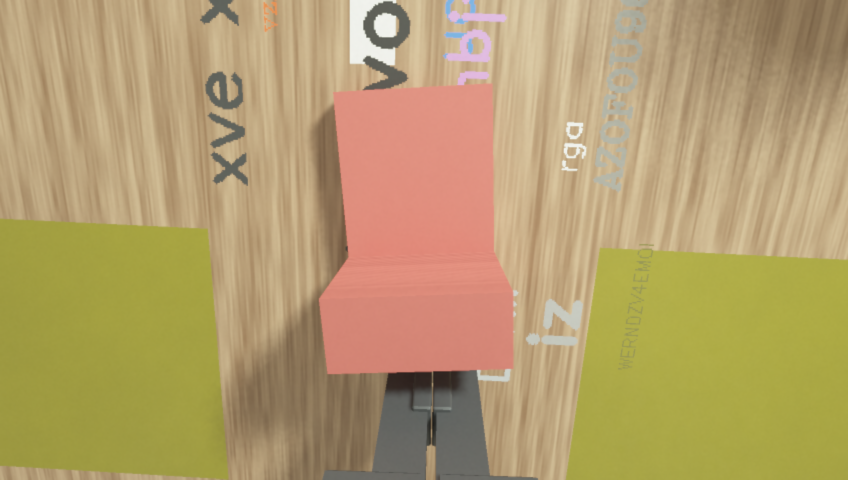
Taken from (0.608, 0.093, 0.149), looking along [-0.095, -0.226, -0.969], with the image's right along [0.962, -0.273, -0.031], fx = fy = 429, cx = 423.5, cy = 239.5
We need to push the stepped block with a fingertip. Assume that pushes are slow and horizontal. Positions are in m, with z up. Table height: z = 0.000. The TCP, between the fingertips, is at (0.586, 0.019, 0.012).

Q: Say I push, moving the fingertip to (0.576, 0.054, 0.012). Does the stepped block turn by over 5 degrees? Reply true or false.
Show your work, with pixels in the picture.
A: The push goes from (433, 359) to (374, 276).
In the picture, it goes mostly up.
The center of mass is at (419, 255). Projected to the push's height, it's at (420, 250).
The push's line passes left of the center of mass.
Pushing up, left of the center of mass, turns it clockwise.
Answer: true
